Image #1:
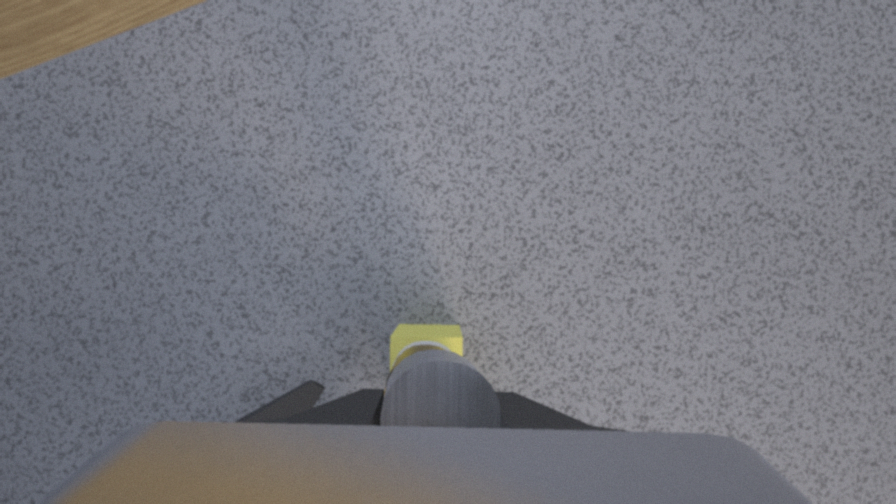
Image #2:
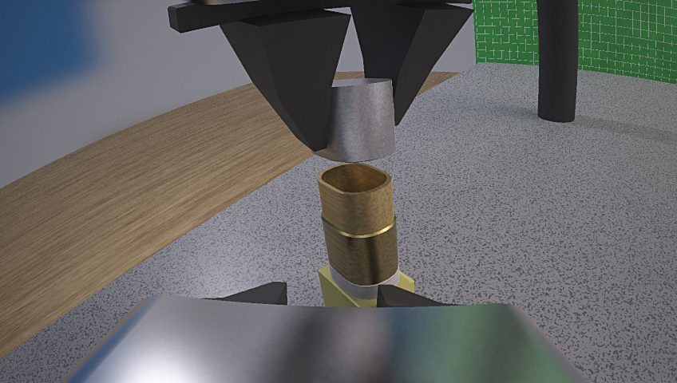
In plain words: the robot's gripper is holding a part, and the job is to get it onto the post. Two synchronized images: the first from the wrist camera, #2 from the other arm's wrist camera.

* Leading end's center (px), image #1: (434, 415)
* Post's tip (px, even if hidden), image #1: (420, 422)
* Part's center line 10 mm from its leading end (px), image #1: (436, 425)
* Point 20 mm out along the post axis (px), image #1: (416, 450)
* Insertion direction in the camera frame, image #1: [-0.01, 0.02, 1.00]
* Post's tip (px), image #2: (353, 176)
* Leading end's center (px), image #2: (352, 149)
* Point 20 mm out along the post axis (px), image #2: (346, 119)
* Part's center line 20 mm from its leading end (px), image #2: (346, 91)
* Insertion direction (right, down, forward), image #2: [0.12, 0.89, 0.44]
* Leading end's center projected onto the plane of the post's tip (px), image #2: (354, 170)
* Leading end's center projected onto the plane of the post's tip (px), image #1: (435, 406)
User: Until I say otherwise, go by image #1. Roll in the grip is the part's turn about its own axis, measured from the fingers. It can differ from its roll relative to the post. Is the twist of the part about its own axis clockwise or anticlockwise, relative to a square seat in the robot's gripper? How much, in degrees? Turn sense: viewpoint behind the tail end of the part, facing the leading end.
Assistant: 0°
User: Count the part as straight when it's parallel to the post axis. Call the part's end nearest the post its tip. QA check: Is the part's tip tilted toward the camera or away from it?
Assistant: The tip is tilted 4° away from the camera.
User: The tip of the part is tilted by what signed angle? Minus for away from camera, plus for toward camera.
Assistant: -4°
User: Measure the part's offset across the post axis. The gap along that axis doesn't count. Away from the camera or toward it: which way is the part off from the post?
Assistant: toward
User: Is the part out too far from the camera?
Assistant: No
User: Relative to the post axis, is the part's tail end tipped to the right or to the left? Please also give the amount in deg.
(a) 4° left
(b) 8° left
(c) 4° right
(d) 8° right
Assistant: c
